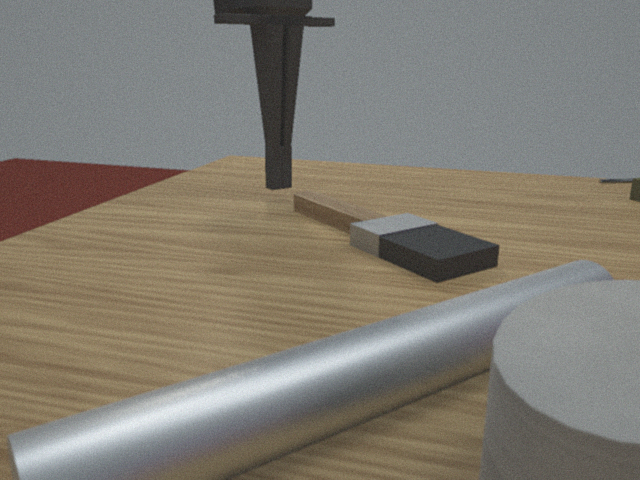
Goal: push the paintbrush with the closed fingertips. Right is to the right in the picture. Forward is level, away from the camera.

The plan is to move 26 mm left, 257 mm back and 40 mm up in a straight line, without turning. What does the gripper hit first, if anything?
Nothing
